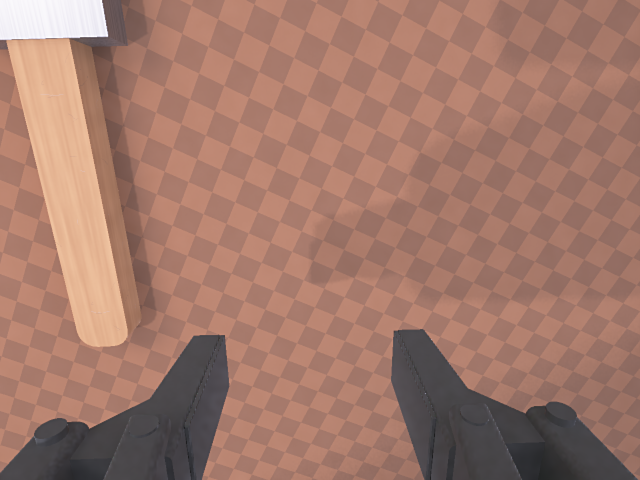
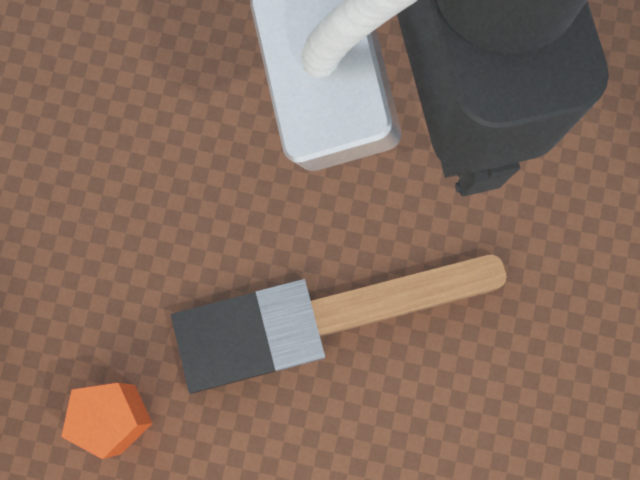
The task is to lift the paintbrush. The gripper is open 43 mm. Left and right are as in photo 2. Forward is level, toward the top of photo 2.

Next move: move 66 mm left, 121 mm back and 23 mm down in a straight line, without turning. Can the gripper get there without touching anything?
Yes.
